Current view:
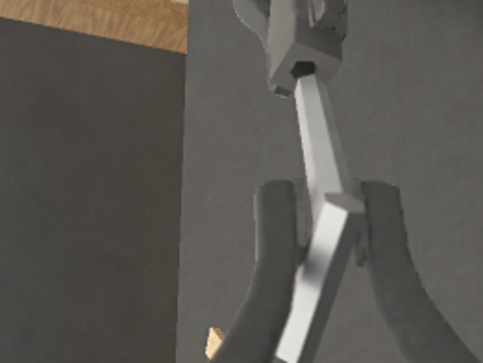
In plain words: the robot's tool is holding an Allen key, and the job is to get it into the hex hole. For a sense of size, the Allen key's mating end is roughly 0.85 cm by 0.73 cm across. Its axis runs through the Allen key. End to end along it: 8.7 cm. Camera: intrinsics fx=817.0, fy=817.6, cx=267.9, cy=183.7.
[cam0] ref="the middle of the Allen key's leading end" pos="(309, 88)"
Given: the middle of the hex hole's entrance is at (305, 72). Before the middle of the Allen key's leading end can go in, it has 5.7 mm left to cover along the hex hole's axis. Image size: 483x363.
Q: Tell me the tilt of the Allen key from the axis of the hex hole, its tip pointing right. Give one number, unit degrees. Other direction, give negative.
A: -3.8
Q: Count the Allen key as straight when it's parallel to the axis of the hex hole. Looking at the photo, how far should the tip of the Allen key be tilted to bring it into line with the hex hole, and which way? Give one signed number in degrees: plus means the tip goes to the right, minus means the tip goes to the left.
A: 3.8°
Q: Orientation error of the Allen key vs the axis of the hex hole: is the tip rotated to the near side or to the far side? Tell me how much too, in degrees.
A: far side, 24.5 deg
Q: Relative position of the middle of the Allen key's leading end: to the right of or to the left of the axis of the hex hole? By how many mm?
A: right, 1 mm
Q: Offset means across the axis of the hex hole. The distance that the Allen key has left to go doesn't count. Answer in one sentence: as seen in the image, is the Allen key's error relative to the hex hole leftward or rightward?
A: Its error is rightward.
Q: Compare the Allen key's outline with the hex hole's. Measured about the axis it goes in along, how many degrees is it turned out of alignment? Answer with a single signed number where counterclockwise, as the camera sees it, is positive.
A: +10.3 degrees
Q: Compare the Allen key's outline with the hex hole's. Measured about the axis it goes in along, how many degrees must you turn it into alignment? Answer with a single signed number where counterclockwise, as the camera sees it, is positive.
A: -10.3 degrees
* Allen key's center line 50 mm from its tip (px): (323, 156)
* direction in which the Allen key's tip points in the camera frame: [-0.01, -0.40, 0.92]
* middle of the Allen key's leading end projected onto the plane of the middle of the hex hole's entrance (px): (310, 74)
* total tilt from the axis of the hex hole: 24.7 deg
